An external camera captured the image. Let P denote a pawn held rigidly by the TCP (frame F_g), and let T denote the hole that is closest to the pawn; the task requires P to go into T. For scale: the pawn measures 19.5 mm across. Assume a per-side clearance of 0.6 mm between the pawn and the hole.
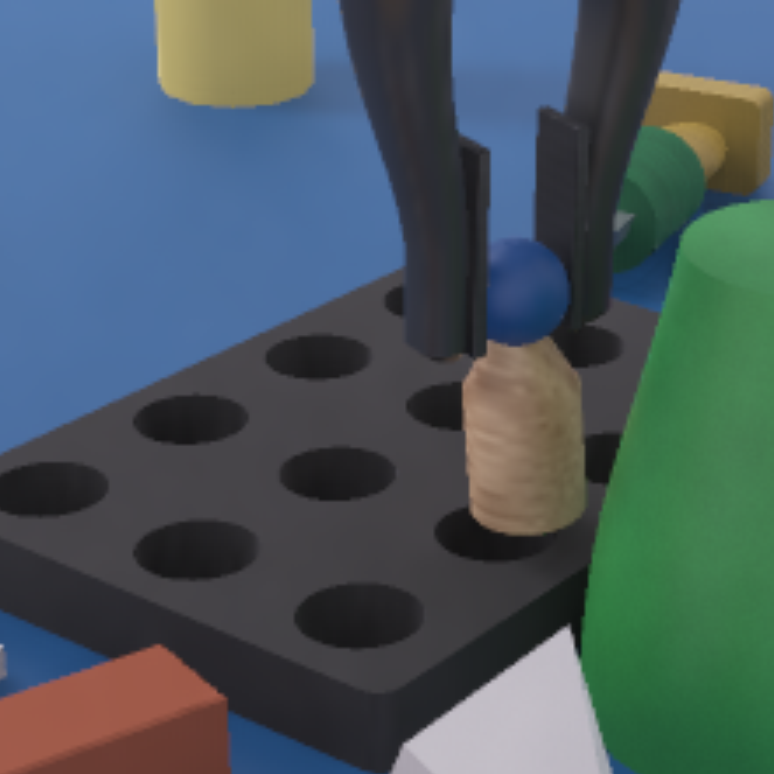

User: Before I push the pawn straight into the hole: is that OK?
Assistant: No. Swing the pawn's top 4° right and 3° away from the camera, pivoting on its bottom. Shift the pawn 5.6 mm left and 0.6 mm away from the camera. Then guide it straight in.

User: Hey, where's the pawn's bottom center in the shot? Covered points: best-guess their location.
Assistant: [529, 506]

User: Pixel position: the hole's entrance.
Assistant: [495, 532]

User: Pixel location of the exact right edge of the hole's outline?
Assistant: [556, 532]

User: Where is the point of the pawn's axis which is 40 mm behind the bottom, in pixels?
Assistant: [515, 293]

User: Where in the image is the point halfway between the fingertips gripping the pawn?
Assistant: [509, 333]

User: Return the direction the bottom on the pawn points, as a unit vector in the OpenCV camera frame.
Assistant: [0.02, 0.86, 0.50]

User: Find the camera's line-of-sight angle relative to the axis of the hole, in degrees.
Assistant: 61°

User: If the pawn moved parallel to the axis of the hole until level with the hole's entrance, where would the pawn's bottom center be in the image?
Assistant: [528, 534]

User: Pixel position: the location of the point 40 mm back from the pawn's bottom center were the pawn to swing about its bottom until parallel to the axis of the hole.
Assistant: [531, 287]
